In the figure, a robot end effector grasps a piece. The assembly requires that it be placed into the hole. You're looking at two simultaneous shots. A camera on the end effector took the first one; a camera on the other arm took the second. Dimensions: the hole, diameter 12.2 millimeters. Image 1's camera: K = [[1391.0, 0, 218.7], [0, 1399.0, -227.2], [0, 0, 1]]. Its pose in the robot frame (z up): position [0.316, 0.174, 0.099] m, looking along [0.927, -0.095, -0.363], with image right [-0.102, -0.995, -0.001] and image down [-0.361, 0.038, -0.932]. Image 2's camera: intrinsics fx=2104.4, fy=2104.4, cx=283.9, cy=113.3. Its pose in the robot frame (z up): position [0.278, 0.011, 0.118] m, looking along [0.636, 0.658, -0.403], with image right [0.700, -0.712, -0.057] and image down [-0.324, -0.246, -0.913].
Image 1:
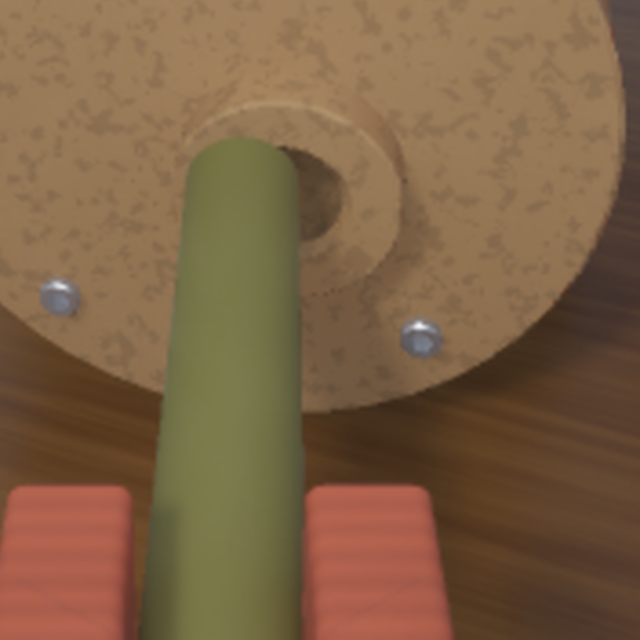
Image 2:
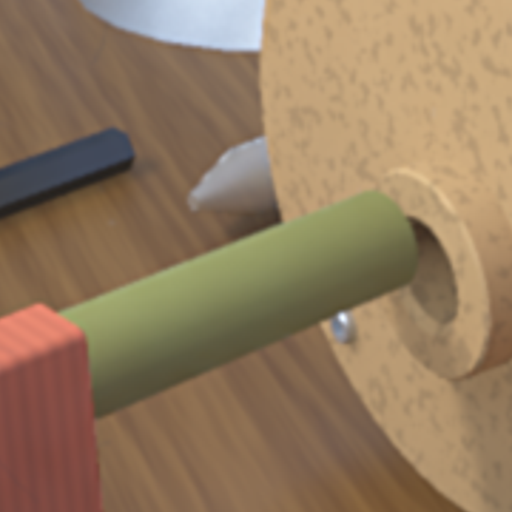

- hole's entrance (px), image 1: (285, 203)
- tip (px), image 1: (242, 184)
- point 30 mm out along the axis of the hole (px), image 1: (246, 425)
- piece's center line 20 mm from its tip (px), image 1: (235, 324)
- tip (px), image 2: (384, 239)
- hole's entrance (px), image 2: (422, 275)
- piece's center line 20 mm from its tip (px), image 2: (244, 297)
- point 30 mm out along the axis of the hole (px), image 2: (193, 354)
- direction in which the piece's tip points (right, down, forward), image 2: [0.80, -0.29, 0.53]
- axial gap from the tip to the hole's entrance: 2.2 mm
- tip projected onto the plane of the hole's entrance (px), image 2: (400, 233)
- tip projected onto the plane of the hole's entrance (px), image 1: (245, 171)

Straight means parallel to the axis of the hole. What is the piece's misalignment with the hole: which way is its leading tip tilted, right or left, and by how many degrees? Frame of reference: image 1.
Left, 6 degrees

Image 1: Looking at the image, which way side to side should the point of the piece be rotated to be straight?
Right

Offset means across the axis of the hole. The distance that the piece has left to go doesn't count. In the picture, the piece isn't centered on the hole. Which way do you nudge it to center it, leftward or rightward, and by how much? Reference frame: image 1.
Rightward, 4.8 mm

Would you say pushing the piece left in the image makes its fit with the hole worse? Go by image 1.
Yes

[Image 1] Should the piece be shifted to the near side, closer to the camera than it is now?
No

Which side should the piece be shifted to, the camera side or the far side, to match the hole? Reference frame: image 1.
The far side, 3.0 mm.
